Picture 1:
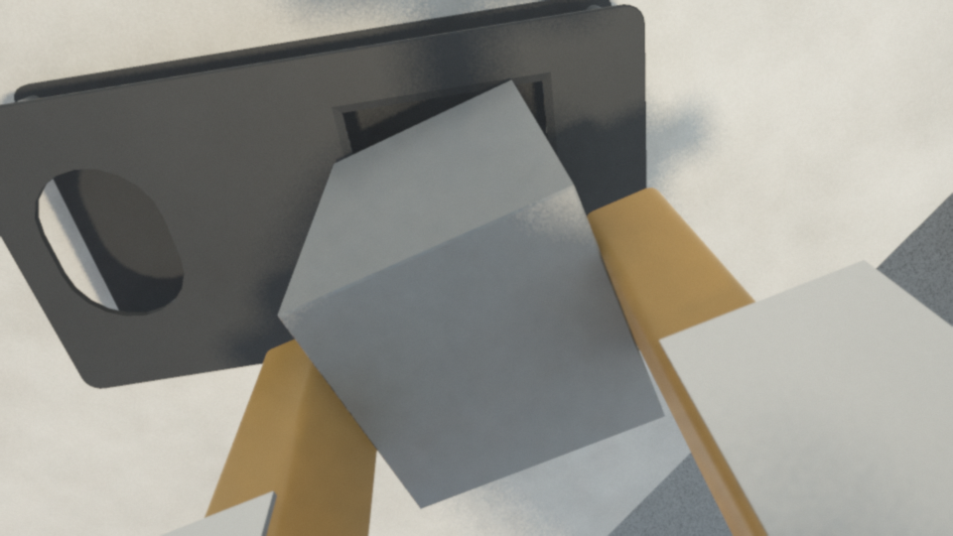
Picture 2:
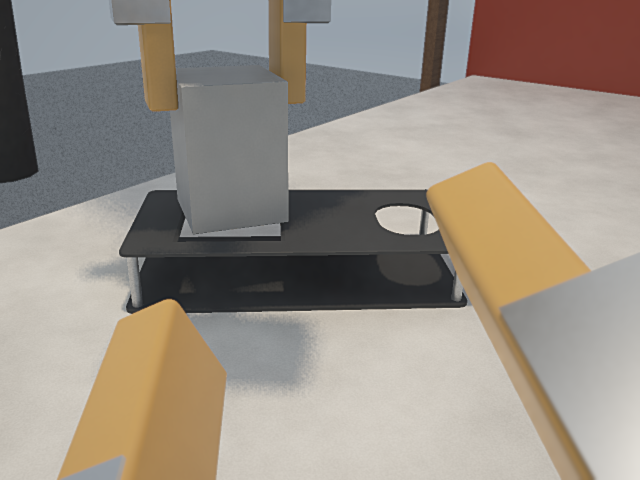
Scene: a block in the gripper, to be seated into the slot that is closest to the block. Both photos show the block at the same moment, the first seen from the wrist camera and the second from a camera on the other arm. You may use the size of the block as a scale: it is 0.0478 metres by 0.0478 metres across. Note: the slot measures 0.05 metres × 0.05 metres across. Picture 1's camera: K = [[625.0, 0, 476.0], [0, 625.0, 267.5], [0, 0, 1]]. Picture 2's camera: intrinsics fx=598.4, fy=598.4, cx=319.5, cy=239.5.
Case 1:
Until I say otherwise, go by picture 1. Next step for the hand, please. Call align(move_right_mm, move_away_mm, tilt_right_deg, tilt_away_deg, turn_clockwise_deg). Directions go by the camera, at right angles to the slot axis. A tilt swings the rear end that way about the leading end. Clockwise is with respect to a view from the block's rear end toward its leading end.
align(-0.7, -2.0, -1, 0, 16)
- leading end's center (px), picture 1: (462, 204)
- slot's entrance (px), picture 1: (458, 192)
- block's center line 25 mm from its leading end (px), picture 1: (468, 247)
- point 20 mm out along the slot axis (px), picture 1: (461, 223)
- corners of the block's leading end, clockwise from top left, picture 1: (334, 163), (511, 79), (578, 242), (421, 309)
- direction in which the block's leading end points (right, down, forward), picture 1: [-0.08, -0.48, 0.88]
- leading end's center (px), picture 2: (230, 210)
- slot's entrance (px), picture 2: (232, 219)
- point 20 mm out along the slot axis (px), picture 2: (230, 183)
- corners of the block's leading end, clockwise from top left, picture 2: (177, 200), (262, 190), (288, 222), (193, 234)
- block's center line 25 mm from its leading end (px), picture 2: (228, 165)
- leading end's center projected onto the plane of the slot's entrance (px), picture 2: (231, 217)
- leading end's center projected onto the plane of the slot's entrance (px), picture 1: (461, 198)
